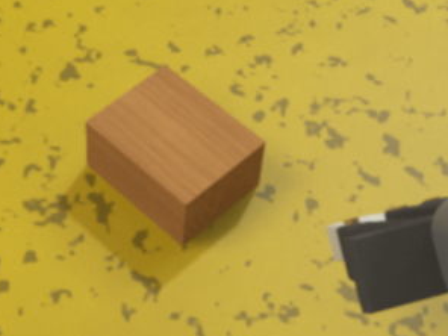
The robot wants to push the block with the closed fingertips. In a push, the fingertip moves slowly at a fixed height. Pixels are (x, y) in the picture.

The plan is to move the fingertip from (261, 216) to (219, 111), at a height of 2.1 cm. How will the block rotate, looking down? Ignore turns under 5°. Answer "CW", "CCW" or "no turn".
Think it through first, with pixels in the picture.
In the picture, it goes mostly up.
The center of mass is at (173, 153). Projected to the push's height, it's at (174, 139).
The push's line passes right of the center of mass.
Pushing up, right of the center of mass, turns it counterclockwise.
Answer: CCW
